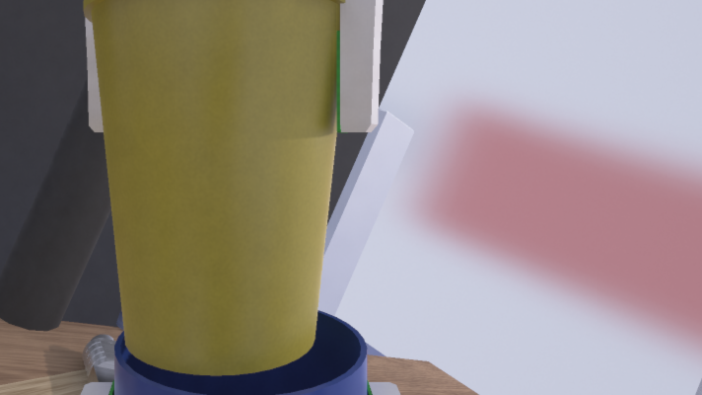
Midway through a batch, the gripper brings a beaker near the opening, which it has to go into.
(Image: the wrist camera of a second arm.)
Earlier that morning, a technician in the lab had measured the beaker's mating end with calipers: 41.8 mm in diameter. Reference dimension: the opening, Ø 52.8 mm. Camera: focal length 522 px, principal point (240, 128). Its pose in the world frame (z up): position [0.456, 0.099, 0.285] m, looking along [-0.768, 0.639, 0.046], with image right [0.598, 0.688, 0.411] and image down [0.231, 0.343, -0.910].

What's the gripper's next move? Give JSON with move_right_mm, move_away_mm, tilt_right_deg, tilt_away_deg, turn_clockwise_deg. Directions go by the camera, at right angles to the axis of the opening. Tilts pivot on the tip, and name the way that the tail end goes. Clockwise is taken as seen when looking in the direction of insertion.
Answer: {"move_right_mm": 4.5, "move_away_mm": 0.5, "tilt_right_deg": 0, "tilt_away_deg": 0, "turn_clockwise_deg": 0}

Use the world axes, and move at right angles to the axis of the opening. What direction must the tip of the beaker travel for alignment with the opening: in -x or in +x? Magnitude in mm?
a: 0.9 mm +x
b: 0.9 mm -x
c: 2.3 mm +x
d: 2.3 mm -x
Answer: c

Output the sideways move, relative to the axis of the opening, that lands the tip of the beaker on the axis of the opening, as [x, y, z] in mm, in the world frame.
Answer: [2.3, 3.5, 1.9]

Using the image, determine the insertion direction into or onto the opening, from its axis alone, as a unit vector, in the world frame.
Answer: [0.24, 0.33, -0.91]

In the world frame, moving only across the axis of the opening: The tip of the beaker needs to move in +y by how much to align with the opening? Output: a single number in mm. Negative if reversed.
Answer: 3.5

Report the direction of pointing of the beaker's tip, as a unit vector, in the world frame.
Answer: [0.24, 0.33, -0.91]
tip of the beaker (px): (220, 332)
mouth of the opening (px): (240, 338)
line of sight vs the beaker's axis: 69°
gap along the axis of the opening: 1.4 mm
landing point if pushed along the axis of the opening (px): (220, 338)
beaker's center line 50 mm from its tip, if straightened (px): (221, 108)
